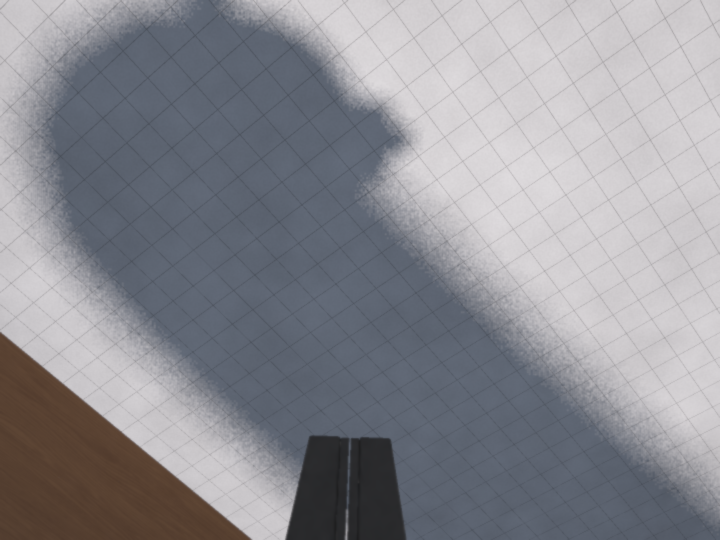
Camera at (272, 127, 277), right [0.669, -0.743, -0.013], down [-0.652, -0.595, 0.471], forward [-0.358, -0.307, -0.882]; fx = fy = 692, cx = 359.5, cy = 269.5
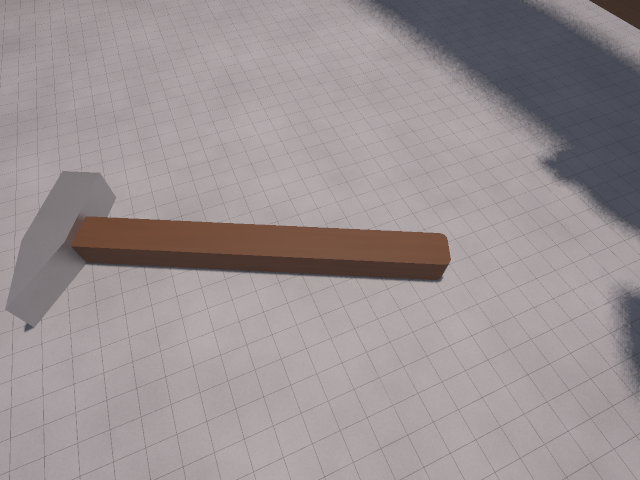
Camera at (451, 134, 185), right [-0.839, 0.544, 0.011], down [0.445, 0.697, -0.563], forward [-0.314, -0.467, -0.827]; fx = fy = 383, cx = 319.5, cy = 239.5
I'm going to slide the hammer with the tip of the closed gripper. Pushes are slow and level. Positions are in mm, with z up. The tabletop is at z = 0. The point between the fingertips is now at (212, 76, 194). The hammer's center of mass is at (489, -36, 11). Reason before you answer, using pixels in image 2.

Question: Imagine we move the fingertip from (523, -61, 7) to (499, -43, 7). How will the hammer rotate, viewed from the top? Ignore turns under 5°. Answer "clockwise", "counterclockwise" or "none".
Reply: Center of mass: (92, 233)
Path: (21, 233) to (74, 235)
The line of the push goes through the center of mass.
That leaves almost no lever to turn it.
Answer: none
